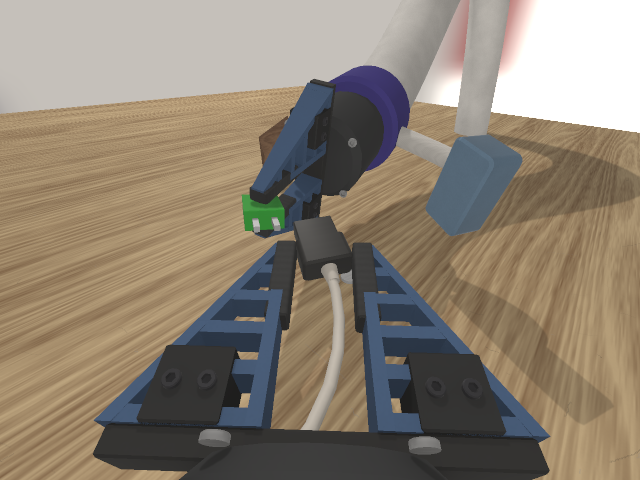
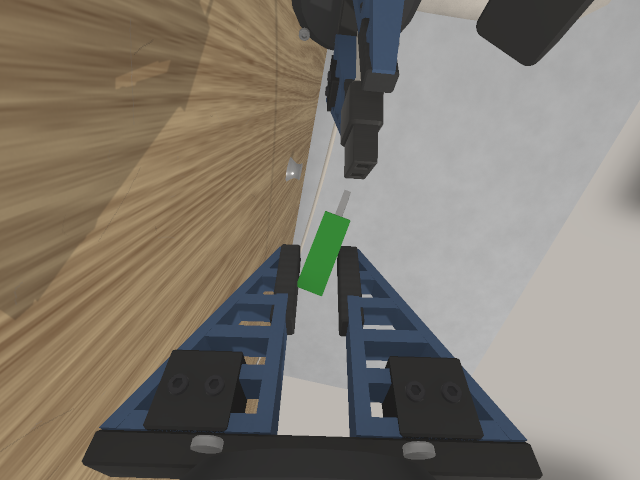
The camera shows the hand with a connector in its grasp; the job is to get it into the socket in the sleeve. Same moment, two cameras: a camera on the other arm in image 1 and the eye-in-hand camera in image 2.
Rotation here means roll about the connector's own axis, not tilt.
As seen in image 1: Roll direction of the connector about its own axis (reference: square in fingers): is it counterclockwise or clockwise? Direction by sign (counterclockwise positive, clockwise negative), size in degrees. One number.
-0.8
